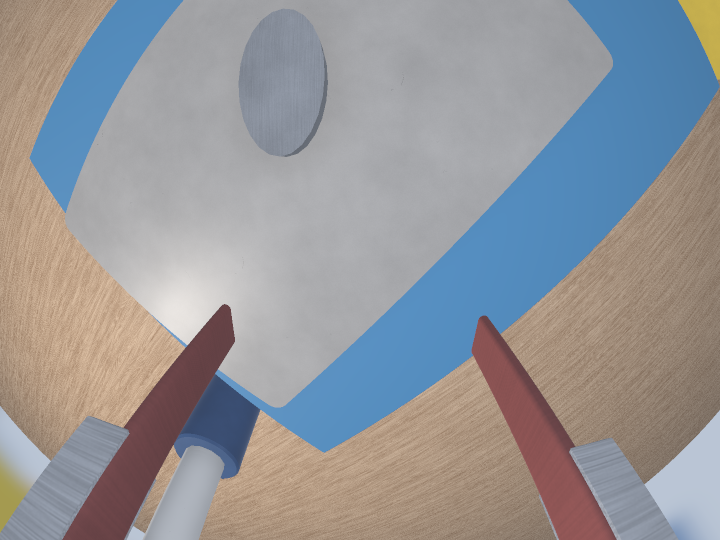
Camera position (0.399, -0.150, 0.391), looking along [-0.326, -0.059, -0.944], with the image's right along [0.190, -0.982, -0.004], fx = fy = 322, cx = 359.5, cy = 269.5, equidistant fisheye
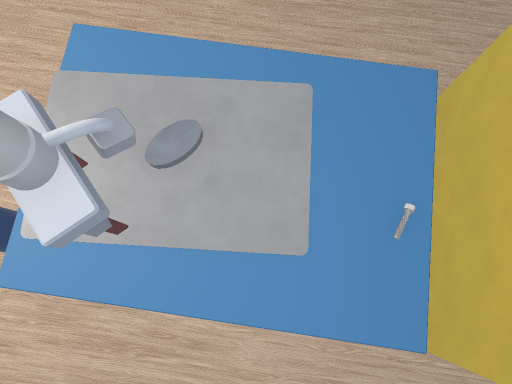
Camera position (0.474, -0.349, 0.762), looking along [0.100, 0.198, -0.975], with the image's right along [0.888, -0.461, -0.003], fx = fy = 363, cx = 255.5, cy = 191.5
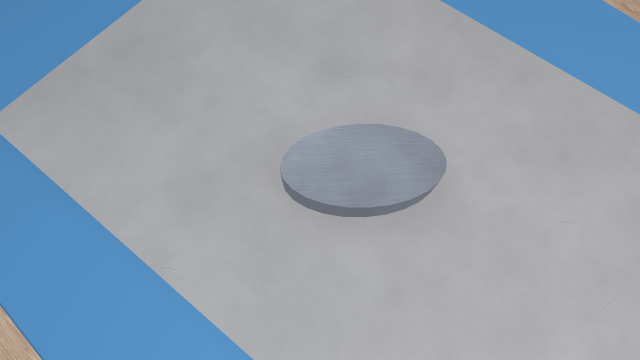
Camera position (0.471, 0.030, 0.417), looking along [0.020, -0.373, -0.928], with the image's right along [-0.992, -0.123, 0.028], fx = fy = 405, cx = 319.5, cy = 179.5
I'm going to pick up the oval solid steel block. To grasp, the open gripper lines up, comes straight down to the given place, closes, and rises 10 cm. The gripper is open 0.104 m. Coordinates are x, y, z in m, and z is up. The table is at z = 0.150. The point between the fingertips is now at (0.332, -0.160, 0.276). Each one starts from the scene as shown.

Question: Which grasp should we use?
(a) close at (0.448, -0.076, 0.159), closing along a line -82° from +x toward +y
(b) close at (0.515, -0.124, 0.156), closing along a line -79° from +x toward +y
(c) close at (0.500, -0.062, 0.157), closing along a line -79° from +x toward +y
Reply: (a)
